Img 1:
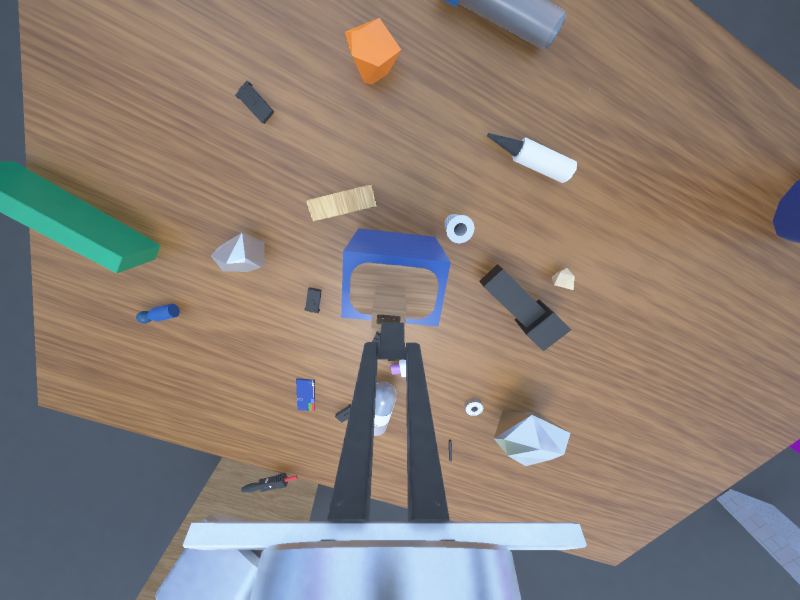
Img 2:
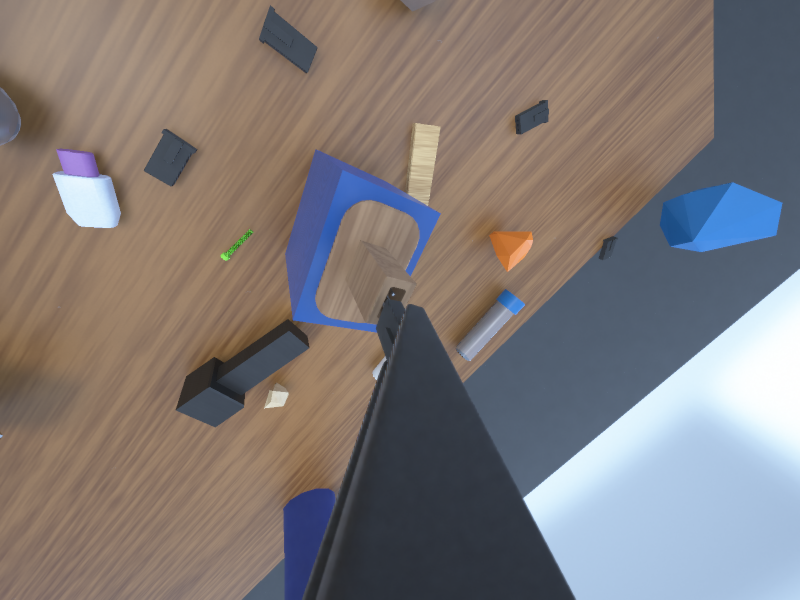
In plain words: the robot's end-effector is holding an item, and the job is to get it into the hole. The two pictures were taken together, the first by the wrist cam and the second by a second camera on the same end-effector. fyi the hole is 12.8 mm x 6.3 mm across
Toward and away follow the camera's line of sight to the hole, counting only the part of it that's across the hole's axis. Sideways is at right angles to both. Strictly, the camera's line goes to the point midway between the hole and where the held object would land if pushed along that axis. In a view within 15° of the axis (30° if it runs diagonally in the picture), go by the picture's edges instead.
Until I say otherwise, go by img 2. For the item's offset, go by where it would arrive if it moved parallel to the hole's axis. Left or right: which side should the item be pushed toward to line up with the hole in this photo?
right
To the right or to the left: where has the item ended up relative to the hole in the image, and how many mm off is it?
To the left, 2.9 mm
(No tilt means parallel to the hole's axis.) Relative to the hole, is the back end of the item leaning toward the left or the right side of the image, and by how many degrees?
Toward the left side, 4 degrees
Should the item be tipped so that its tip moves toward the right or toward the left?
Its tip should move toward the left.
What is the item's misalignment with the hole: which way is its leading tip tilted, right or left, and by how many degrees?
Right, 4 degrees
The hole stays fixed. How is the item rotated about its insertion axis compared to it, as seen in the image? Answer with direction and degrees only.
counterclockwise 5 degrees
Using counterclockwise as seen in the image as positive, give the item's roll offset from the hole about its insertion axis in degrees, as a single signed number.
5
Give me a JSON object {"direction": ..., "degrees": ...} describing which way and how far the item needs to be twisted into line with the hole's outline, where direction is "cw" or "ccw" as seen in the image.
{"direction": "cw", "degrees": 5}
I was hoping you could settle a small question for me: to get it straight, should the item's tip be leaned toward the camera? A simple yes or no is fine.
Yes
